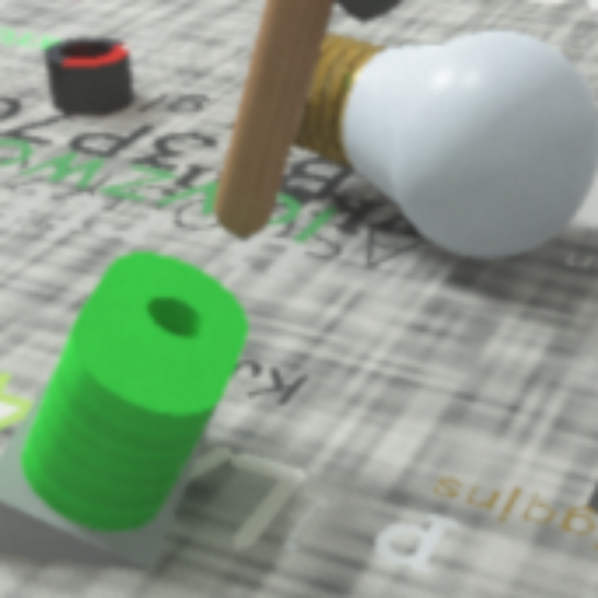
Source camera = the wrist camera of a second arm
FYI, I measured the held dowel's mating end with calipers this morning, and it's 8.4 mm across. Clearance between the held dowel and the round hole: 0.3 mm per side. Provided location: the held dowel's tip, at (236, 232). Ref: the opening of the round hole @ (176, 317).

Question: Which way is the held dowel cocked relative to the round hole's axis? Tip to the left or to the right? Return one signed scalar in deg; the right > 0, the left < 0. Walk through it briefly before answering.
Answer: Tip at (236, 232)
30 mm back along its center line: (292, 31)
If it were straight, that would be at (327, 46)
The difference has a component of 38.5 px to the left
At about 8.0 px/mm, that's 38.5 / 8.0 = 4.8 mm
Its rear end leans asin(4.8 / 30) = 9° that way, so its tip points to the right
Answer: 9
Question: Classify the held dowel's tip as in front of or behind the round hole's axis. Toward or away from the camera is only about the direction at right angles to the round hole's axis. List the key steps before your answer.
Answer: Tip at (236, 232), round hole at (176, 317)
Gap along the axis ≈ 12.6 mm
Pushed straight in, it lands at (204, 298)
Its miss has a component of 29.3 px away from the viewer
Scale that way ≈ 3.73 px/mm
Offset = 29.3 / 3.73 = 7.9 mm
Answer: Behind
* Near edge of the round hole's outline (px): (168, 332)
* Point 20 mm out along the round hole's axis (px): (229, 206)
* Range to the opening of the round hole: 17.5 cm
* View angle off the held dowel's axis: 60 degrees
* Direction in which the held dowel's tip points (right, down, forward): [-0.30, 0.68, 0.67]
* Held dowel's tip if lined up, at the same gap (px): (208, 249)
